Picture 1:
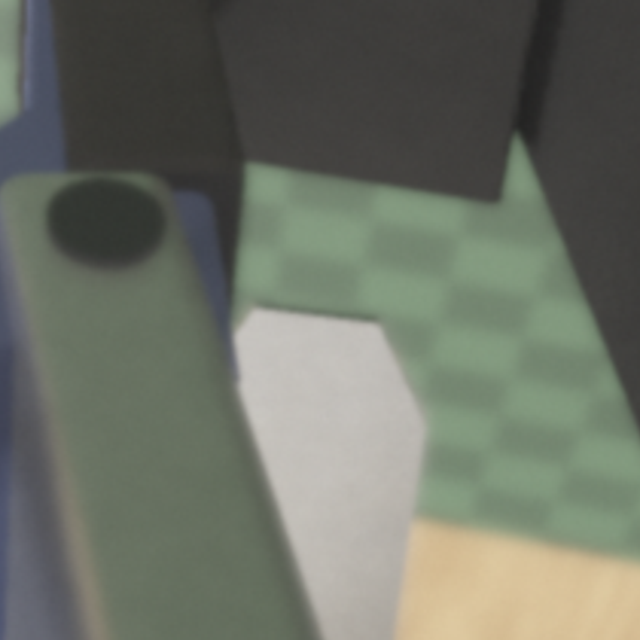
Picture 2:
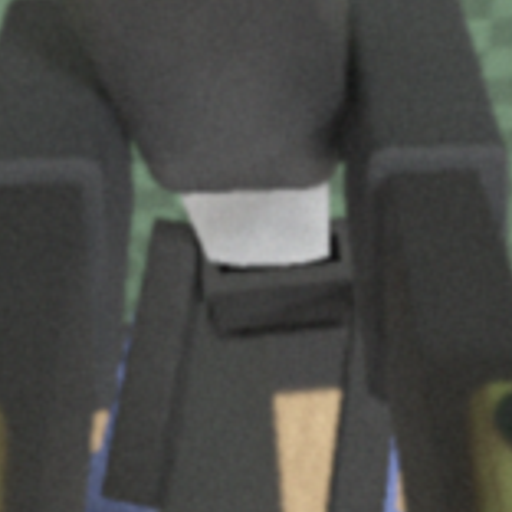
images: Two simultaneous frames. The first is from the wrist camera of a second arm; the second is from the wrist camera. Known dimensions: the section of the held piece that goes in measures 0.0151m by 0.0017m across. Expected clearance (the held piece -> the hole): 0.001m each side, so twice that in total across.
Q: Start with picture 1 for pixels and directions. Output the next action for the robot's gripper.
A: Roll the held piece 3.6 degrees counterclockwise, as seen from its tail end. Shift the held piece 1 mm left and 3 mm away from the camera. Then guide it straight in.
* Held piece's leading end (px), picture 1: (316, 311)
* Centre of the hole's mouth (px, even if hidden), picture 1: (320, 135)
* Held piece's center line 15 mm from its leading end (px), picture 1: (299, 477)
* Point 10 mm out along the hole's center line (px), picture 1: (304, 257)
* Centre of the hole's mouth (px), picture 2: (278, 254)
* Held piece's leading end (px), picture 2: (270, 260)
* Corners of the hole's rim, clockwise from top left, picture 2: (216, 246), (337, 233), (341, 262), (218, 274)
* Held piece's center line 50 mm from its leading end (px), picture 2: (253, 183)
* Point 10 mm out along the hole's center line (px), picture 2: (277, 241)
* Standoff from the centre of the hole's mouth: 12 mm
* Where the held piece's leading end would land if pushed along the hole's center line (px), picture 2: (272, 274)
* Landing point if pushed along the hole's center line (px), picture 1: (335, 165)
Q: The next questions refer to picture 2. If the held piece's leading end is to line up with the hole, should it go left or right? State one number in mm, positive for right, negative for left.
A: 1
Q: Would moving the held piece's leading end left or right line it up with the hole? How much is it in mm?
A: Right, 1 mm
